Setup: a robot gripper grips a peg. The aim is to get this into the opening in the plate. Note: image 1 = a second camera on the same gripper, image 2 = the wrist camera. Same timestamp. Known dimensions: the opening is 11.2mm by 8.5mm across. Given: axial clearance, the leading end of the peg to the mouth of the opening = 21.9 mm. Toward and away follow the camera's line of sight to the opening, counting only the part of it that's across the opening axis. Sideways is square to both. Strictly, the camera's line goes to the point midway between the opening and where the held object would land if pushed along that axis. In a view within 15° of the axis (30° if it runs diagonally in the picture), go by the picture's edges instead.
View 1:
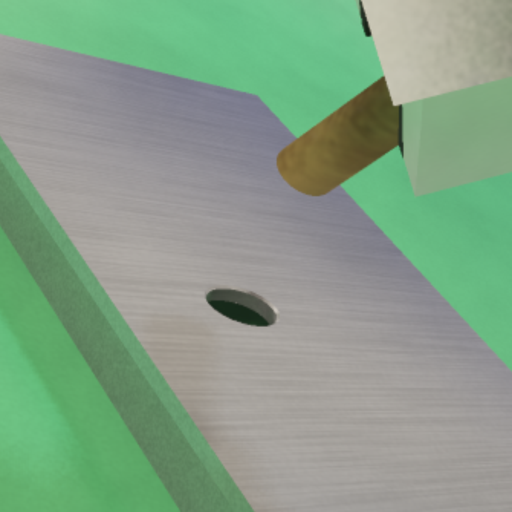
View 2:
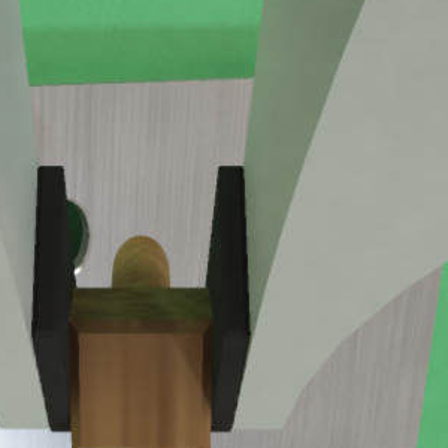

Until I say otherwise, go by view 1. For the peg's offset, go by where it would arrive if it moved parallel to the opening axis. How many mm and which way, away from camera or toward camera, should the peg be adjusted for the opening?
1.1 mm away from the camera.
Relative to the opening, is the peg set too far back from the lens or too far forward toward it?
Too far forward toward the lens, 1.1 mm.
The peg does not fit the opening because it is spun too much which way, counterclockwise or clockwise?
counterclockwise
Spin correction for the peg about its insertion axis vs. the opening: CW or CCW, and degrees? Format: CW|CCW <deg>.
CW 3.0
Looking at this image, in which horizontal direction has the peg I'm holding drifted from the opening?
To the left.
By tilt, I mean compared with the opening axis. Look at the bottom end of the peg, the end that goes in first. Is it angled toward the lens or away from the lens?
away
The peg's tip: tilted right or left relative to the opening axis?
left
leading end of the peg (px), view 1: (305, 171)
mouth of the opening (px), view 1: (243, 305)
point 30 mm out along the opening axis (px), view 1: (342, 119)
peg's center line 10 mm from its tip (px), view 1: (357, 134)
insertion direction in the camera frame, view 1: [-0.48, 0.79, 0.38]
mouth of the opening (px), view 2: (63, 240)
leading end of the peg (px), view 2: (140, 273)
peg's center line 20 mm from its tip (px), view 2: (140, 330)
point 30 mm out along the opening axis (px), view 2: (174, 304)
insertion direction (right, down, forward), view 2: [-0.49, -0.34, 0.80]
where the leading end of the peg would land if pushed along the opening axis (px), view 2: (63, 229)
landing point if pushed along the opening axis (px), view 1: (234, 305)
